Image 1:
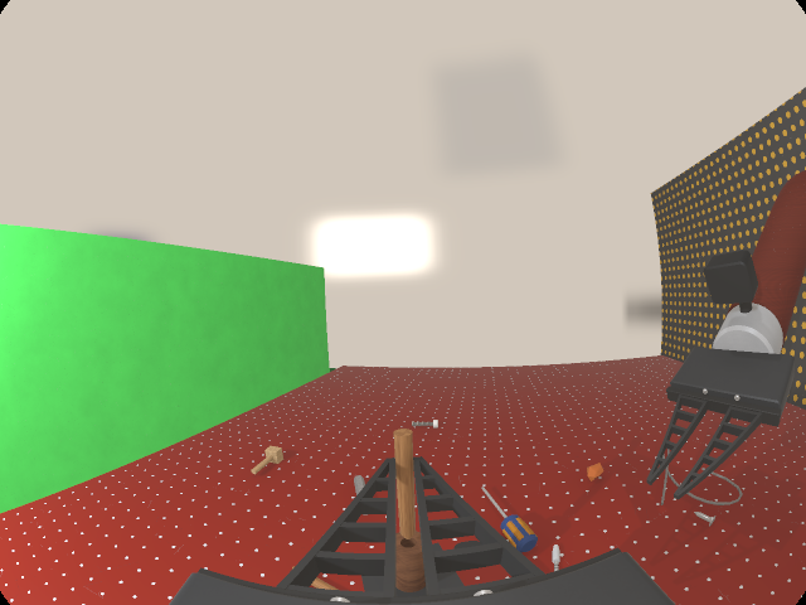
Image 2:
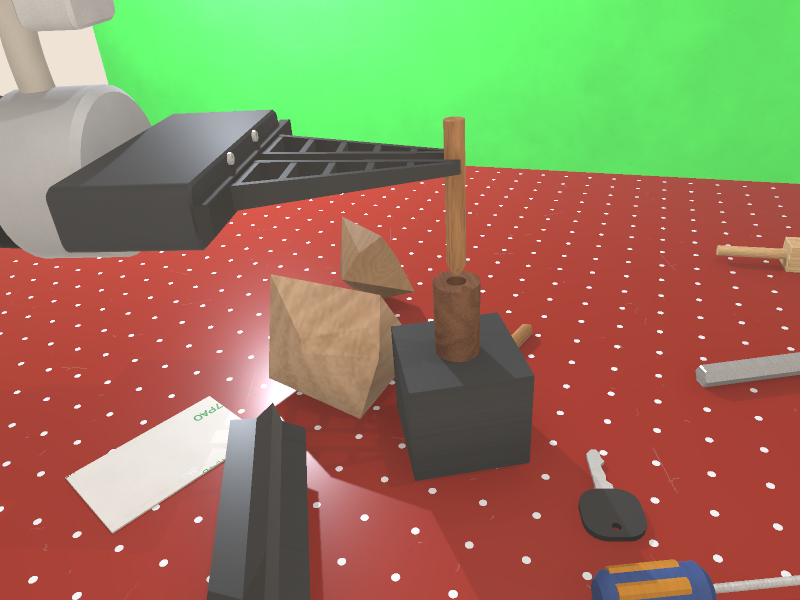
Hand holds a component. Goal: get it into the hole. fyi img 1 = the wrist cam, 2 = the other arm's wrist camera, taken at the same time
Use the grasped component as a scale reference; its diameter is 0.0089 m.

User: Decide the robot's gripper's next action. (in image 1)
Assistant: It's lined up and straight, so push it straight in.
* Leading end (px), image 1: (408, 538)
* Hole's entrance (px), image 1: (408, 542)
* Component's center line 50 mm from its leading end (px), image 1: (404, 468)
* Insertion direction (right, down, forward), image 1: [0.04, 1.00, 0.01]
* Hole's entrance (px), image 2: (456, 280)
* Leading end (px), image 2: (456, 274)
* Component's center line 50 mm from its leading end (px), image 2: (454, 168)
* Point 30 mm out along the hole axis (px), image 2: (455, 220)
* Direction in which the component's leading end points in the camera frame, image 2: [0.06, 0.87, 0.49]
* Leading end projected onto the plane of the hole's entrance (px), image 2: (456, 280)
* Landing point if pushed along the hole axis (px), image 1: (408, 542)
